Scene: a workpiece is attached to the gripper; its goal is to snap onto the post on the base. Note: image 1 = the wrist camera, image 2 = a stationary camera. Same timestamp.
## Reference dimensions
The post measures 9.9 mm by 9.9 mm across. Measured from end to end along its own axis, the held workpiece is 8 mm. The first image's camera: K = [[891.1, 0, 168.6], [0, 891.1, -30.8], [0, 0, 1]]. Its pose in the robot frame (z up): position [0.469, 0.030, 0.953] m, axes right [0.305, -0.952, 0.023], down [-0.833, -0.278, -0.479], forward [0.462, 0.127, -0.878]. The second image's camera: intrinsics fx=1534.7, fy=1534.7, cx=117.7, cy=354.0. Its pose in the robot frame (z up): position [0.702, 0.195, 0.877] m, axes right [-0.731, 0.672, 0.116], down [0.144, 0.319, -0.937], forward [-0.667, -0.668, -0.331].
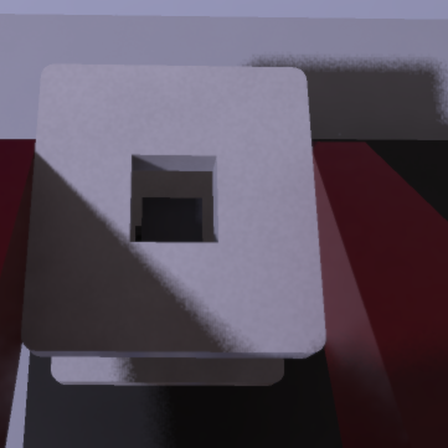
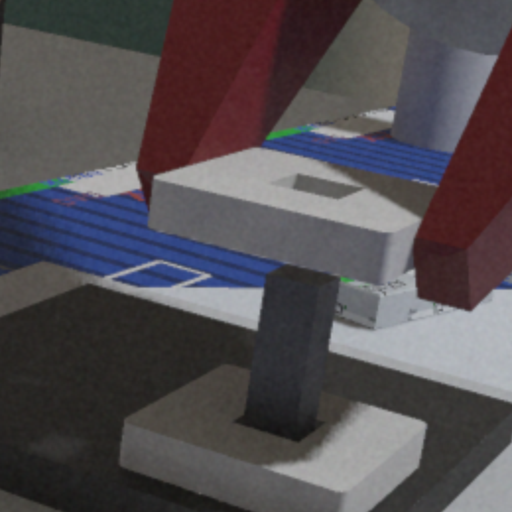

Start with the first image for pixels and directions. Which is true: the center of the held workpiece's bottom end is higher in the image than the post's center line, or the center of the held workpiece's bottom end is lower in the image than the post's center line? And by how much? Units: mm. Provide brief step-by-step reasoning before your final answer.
Leading end at x=172, y=211, post at x=172, y=228
Gap along the axis ≈ 7.4 mm
Pushed straight on, it lands at x=171, y=222
Its miss has a component of 5.7 px toward the top of the picture
Scale that way ≈ 6.25 px/mm
Offset = 5.7 / 6.25 = 0.9 mm
=> Higher, 0.9 mm

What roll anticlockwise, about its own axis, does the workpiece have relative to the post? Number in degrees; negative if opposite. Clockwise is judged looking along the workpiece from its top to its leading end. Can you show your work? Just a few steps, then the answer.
Across its leading end, its midline runs from x=37, y=210 to x=306, y=212
Matched to the post, that would run from x=37, y=210 to x=306, y=212
So it's rolled about 0°
=> 0

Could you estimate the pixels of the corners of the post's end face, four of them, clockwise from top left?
x=142, y=197, x=202, y=197, x=202, y=259, x=141, y=259

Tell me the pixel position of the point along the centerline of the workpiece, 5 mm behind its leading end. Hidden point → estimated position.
x=173, y=203

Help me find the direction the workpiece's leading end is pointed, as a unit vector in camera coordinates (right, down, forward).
[-0.03, 0.48, 0.88]

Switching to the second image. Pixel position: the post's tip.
x=303, y=274

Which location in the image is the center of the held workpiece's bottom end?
x=309, y=234

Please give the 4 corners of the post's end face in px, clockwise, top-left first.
x=265, y=273, x=289, y=262, x=341, y=276, x=319, y=287

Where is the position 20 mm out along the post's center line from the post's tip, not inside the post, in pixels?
x=322, y=160

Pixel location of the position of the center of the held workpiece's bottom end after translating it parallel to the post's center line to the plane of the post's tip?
x=302, y=276
